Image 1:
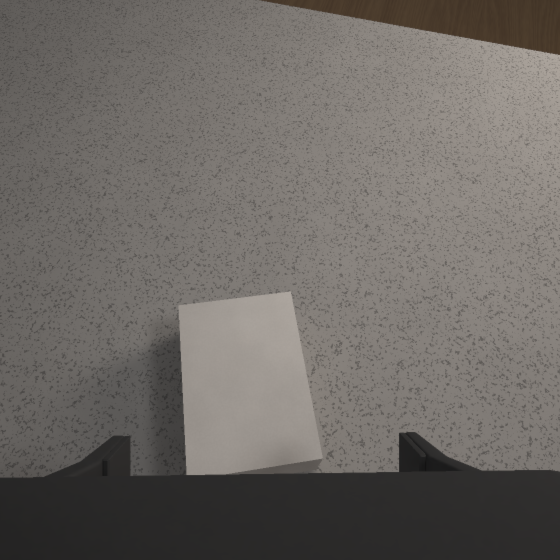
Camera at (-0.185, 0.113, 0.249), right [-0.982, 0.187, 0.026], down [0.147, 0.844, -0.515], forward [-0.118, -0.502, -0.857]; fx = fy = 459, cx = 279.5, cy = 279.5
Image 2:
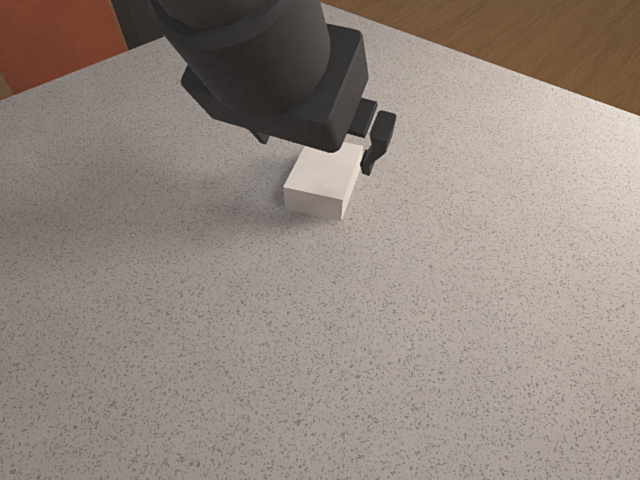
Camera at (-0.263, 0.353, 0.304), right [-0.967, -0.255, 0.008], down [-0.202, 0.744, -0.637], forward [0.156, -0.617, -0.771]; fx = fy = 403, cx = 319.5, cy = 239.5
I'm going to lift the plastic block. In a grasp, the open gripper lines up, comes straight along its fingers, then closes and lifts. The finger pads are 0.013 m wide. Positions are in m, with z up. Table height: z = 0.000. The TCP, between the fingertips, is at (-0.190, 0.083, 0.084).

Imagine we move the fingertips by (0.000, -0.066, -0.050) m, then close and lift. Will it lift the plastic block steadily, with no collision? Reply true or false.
false
